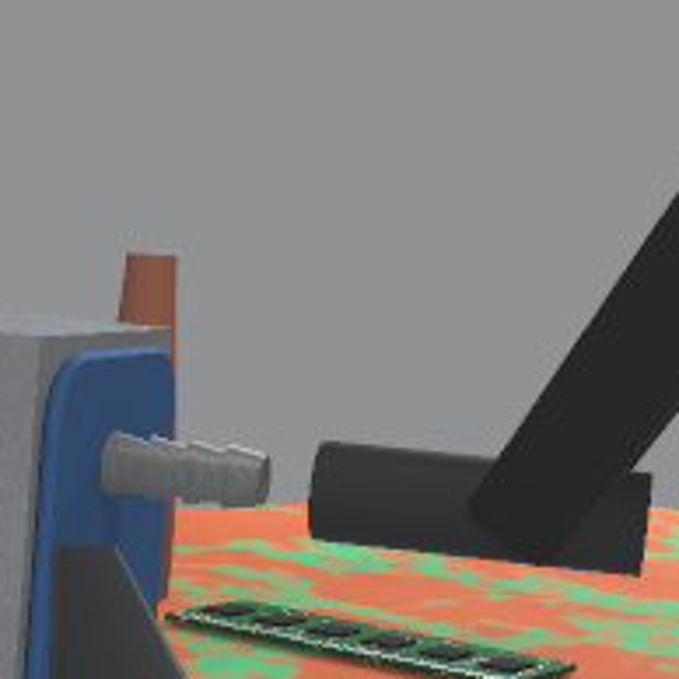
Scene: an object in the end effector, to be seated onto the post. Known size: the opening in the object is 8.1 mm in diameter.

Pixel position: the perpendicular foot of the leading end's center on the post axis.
[321, 487]
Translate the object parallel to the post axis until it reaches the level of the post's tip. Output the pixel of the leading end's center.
[260, 483]
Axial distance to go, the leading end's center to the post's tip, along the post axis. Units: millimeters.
6.9 mm
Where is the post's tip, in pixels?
[264, 481]
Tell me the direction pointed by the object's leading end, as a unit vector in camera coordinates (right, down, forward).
[-0.95, -0.12, 0.28]
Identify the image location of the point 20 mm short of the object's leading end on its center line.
[491, 508]
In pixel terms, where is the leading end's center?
[317, 490]
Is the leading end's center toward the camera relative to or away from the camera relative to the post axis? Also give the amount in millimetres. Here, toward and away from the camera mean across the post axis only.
toward, 1.6 mm
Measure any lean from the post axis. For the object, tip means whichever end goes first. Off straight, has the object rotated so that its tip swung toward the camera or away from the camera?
Toward the camera
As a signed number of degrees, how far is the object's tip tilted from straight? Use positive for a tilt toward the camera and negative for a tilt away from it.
+3.5°
